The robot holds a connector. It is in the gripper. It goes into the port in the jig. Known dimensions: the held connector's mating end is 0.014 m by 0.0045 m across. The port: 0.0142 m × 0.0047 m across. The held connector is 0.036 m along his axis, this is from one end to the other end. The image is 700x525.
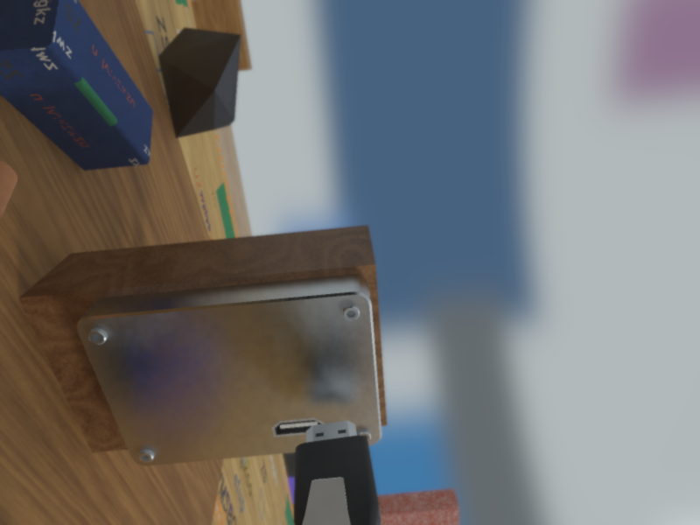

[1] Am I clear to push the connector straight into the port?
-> Not yet. Swing the connector's back end 3.0° to the left and 4.5° away from the viewer, pivoting on its tip. Move the connector 9.4 mm to the left and 5.6 mm away from the viewer. Then guide it straight in.
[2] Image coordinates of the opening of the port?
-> (298, 427)
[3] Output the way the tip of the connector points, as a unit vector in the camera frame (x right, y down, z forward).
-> [-0.09, -0.38, 0.92]
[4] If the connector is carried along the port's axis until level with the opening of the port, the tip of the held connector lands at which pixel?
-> (330, 413)
